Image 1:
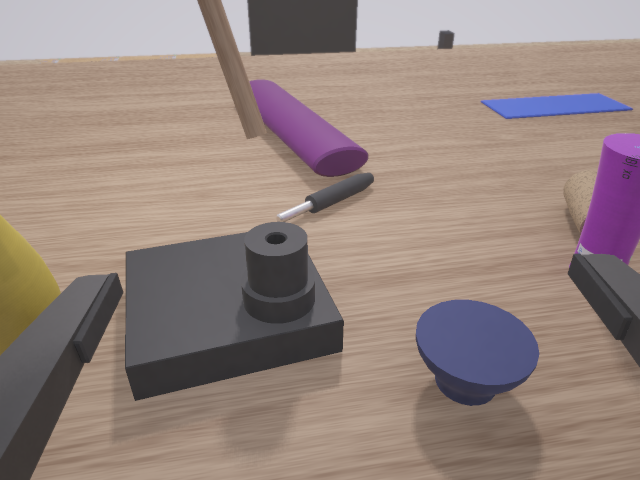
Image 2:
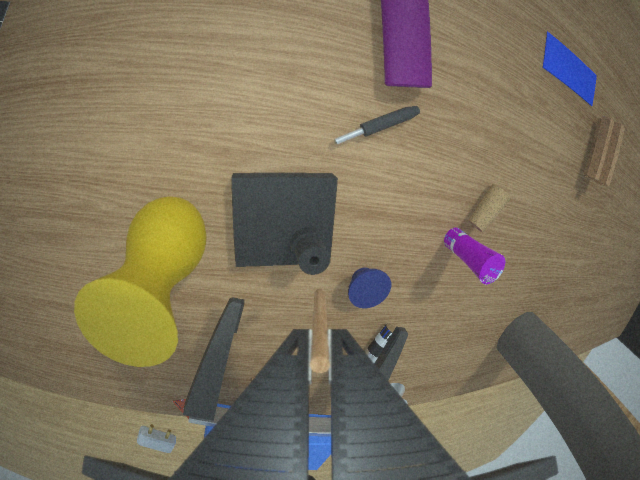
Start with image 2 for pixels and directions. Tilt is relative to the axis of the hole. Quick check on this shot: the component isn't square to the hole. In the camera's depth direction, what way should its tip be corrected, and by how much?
Toward the camera, 22°
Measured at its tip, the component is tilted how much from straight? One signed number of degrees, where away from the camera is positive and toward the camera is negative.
+22°
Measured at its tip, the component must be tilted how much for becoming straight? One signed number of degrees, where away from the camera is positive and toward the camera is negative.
-22°
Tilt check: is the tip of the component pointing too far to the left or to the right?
right
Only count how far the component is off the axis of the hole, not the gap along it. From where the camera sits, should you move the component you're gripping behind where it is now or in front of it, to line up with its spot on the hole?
Behind
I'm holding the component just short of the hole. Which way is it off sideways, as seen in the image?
Left.
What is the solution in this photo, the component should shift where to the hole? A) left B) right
B
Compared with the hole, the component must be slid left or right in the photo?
Right
